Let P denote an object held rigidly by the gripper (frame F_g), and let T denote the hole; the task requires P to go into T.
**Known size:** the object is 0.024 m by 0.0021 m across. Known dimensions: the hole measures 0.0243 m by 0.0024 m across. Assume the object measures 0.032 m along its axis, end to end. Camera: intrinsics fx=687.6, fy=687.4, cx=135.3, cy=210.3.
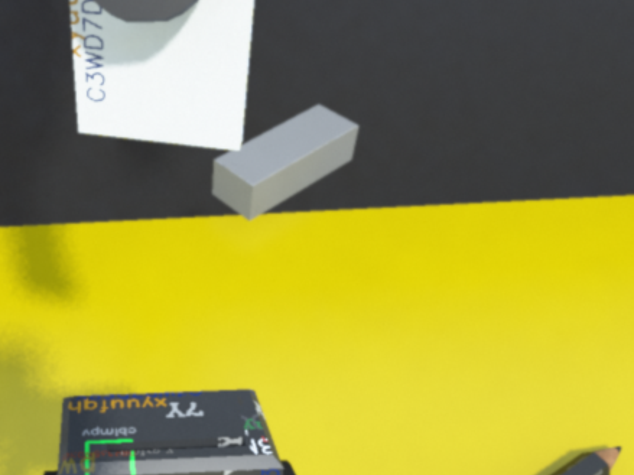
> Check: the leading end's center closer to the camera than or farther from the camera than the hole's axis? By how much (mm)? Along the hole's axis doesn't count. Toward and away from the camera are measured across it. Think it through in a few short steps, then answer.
Leading end at (158, 138), hole at (176, 444)
Gap along the axis ≈ 55.4 mm
Pushed straight in, it lands at (157, 446)
Its miss has a component of 2.6 px closer to the camera
Scale that way ≈ 3.8 px/mm
Offset = 2.6 / 3.8 = 0.7 mm
So: 0.7 mm closer

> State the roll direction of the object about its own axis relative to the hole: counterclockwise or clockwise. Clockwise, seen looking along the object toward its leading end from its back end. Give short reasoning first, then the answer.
Across its leading end, its midline runs from (81, 129) to (240, 148)
Matched to the hole, that would run from (77, 141) to (239, 135)
So it's rolled about 18° clockwise
So: clockwise

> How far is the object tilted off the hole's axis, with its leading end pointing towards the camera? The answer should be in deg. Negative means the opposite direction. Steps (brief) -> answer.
If it were straight, the object would be seen about 76° from end-on
It's seen about 61° from end-on
Its back end leans 76 - 61 = 15° closer to the camera, so its leading end points farther from the camera
So: -15

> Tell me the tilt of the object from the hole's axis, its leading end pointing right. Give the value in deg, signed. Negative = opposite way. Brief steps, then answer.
Leading end at (158, 138)
10 mm back along its center line: (159, 75)
If it were straight, that would be at (159, 70)
The difference has a component of 0.5 px right
At about 7.12 px/mm, that's 0.5 / 7.12 = 0.1 mm
Its back end leans asin(0.1 / 10) = 1° that way, so its leading end points left
So: -1

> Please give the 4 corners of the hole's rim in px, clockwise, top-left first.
(107, 442), (243, 436), (246, 446), (107, 452)
